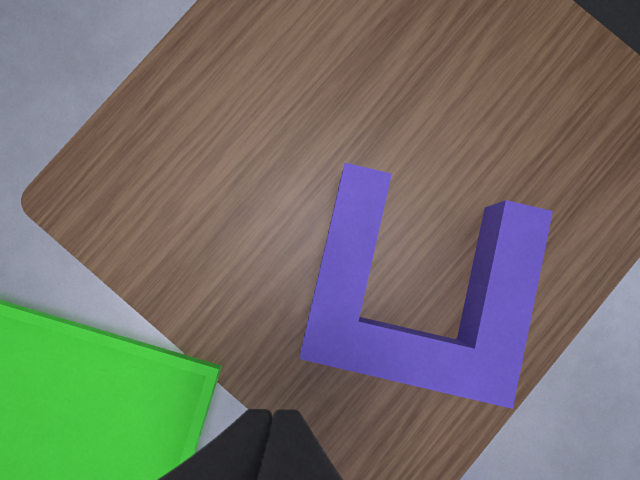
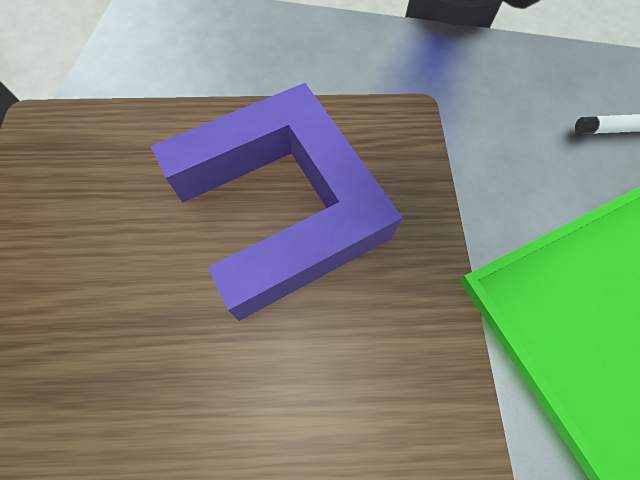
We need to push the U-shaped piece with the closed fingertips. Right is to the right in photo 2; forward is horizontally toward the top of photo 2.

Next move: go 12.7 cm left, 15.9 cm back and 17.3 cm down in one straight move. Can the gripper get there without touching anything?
Yes.
